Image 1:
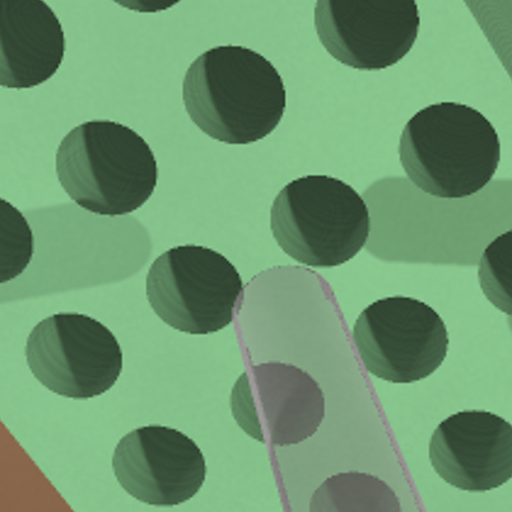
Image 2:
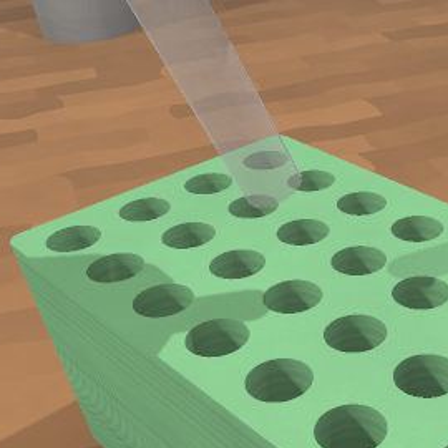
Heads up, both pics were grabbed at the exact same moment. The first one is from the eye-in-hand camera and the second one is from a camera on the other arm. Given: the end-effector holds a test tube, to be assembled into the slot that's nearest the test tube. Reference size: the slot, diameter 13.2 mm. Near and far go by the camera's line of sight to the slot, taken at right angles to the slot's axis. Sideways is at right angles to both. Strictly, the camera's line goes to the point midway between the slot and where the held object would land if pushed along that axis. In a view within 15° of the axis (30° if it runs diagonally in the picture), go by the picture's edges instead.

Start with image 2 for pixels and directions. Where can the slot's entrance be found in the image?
(292, 296)

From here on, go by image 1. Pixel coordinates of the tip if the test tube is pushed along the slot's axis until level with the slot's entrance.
(319, 226)

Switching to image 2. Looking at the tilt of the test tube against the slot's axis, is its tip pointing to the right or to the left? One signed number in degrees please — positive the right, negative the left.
21

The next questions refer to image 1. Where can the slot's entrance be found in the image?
(319, 221)

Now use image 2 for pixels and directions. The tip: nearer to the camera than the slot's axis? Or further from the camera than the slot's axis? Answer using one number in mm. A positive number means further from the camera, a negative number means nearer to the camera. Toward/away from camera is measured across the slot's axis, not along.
1

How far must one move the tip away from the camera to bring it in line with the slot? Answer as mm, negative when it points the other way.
-1

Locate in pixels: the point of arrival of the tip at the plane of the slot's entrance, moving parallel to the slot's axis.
(292, 294)

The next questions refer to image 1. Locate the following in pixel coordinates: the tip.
(283, 307)

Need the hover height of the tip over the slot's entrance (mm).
24 mm

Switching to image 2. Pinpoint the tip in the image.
(277, 192)

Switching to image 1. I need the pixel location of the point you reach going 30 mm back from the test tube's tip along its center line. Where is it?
(334, 455)

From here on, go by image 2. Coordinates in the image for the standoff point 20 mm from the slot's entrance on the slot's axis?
(280, 213)

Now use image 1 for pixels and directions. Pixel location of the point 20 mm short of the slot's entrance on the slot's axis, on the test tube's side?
(290, 285)

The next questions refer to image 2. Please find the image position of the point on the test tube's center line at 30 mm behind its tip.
(193, 45)
